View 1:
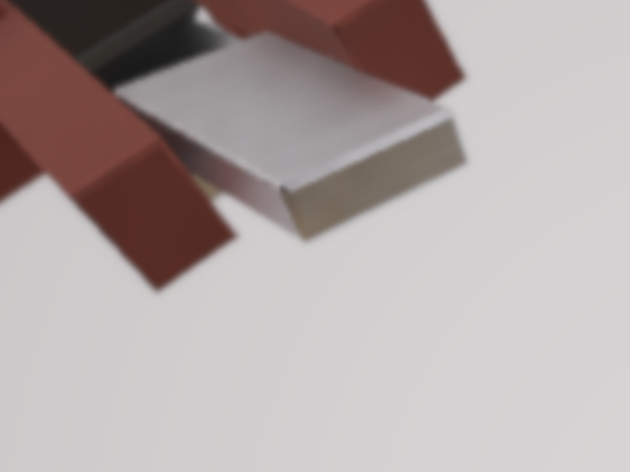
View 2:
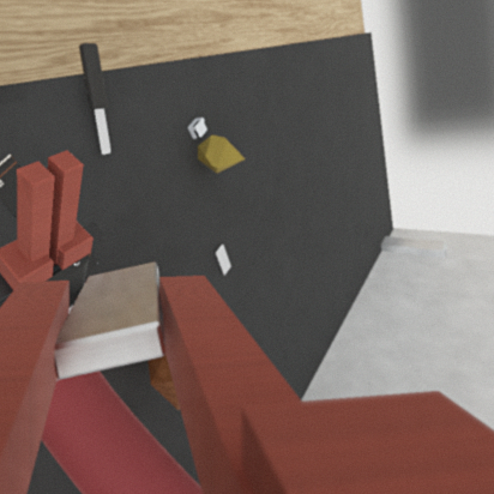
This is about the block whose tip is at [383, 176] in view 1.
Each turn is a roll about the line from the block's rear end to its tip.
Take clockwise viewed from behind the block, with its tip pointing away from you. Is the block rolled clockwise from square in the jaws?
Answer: no
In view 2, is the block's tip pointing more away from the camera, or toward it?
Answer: away
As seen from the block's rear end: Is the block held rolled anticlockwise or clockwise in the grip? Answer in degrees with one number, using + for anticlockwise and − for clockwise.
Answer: +12
